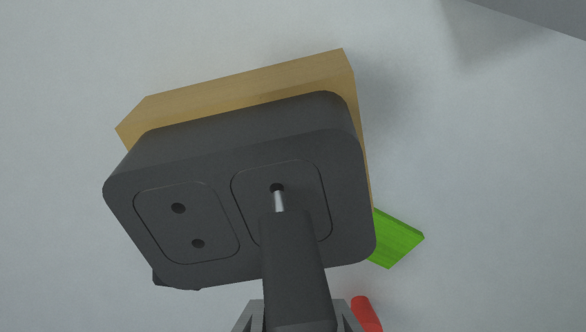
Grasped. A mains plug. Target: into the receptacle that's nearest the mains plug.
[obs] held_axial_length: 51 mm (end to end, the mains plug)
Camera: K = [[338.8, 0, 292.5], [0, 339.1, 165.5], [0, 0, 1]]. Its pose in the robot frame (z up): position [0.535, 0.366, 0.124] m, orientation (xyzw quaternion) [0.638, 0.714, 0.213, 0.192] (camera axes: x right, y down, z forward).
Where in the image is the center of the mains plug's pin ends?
[278, 215]
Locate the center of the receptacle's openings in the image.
[283, 208]
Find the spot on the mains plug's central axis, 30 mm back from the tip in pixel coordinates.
[290, 296]
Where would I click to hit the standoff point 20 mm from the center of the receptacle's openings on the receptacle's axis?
[282, 249]
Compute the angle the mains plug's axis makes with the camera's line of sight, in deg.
46°
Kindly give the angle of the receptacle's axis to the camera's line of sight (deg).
41°
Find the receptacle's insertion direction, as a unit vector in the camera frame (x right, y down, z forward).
[0.00, -0.55, 0.84]
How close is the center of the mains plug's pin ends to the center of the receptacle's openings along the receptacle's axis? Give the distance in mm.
9.9 mm
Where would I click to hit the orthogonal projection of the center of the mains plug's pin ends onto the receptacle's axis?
[282, 227]
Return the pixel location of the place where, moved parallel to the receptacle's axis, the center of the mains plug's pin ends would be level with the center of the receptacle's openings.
[279, 196]
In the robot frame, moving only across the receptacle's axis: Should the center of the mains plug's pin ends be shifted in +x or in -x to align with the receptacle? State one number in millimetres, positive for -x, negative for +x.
-5.4
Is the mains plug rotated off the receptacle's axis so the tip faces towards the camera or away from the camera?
Towards
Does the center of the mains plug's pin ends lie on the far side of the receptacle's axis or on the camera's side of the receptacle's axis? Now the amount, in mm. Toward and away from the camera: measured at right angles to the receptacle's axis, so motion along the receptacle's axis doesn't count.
Camera's side, 5.5 mm
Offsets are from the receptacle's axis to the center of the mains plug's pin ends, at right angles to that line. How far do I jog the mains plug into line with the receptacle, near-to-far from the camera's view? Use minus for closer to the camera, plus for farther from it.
+5.5 mm
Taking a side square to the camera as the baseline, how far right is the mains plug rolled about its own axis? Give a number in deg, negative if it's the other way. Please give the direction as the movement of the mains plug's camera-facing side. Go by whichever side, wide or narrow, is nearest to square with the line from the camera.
4
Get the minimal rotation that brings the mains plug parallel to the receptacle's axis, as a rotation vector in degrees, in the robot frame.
[9, -4, 0]
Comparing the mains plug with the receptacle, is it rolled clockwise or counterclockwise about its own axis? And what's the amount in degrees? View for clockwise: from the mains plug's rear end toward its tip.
Clockwise, 13°
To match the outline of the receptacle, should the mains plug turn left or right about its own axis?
Left
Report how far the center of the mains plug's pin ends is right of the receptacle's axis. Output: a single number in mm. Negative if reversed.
-1.6
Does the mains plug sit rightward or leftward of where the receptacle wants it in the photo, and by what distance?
Leftward, 1.6 mm
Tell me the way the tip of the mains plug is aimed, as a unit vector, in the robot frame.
[-0.06, -0.15, -0.99]
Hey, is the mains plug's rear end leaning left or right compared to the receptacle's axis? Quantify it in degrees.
Right, 8°
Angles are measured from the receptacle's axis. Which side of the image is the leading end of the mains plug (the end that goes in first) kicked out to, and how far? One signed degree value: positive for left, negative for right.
8°
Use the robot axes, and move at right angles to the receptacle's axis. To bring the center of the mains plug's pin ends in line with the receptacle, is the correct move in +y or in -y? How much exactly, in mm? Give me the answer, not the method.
+y, 1.9 mm
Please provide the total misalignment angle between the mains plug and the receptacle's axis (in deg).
9°
